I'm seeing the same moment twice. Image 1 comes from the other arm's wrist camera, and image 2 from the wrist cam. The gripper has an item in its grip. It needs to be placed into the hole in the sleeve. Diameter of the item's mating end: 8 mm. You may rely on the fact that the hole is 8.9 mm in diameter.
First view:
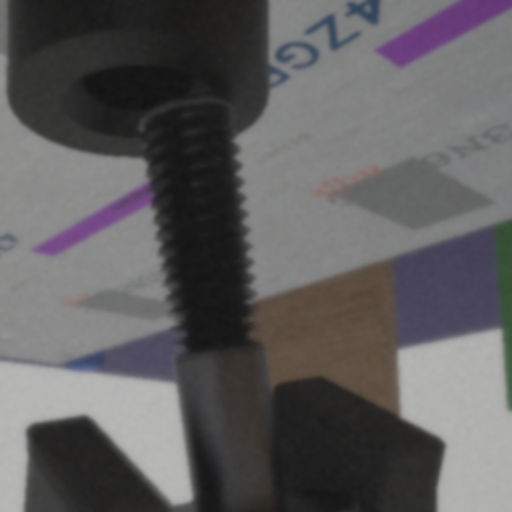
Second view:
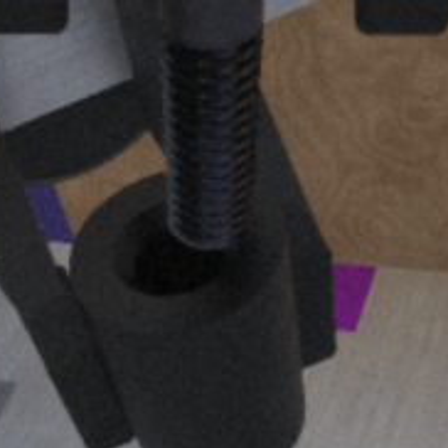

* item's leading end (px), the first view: [185, 113]
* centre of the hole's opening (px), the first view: [138, 105]
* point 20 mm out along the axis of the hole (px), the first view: [138, 352]
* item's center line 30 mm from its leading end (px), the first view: [235, 478]
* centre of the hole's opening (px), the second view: [175, 246]
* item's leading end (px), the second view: [210, 221]
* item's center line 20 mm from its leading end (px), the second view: [211, 4]
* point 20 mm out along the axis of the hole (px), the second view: [119, 35]
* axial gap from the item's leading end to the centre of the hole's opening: 0.8 mm
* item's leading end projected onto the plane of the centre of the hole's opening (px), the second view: [211, 227]
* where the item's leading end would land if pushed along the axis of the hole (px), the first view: [185, 103]
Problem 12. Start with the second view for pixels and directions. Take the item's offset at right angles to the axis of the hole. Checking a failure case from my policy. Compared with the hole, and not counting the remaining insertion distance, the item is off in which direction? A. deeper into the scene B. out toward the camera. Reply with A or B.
A
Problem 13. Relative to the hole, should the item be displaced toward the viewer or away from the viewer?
Toward the viewer
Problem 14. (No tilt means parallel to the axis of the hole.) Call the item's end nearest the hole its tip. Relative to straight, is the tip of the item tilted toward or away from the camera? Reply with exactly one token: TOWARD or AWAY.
AWAY
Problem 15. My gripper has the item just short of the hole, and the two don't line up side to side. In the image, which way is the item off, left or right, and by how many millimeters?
Right, 3.7 mm
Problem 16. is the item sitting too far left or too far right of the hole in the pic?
too far right
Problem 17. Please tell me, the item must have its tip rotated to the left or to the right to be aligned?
To the right.
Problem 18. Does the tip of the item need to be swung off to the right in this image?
Yes.
